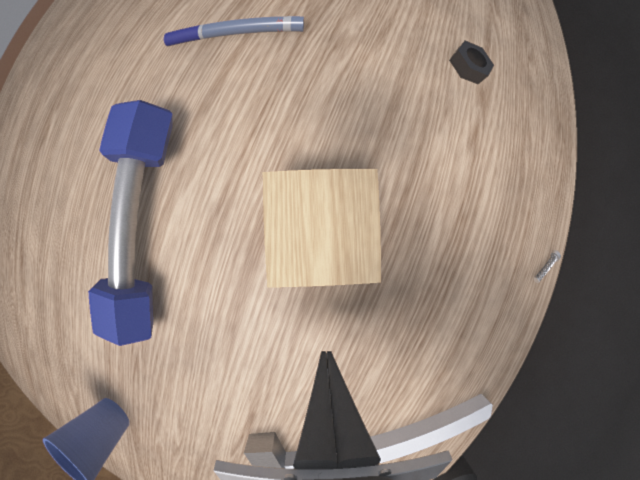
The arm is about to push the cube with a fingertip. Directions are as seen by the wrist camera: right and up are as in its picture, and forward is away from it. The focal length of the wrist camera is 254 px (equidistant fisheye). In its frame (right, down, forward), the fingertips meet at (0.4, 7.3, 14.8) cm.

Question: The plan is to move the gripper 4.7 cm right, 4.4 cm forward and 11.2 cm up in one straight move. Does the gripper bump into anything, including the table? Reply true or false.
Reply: true

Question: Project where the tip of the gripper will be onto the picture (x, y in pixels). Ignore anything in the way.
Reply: (385, 189)

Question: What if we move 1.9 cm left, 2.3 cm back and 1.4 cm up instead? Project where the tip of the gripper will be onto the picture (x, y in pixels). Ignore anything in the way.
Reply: (290, 351)
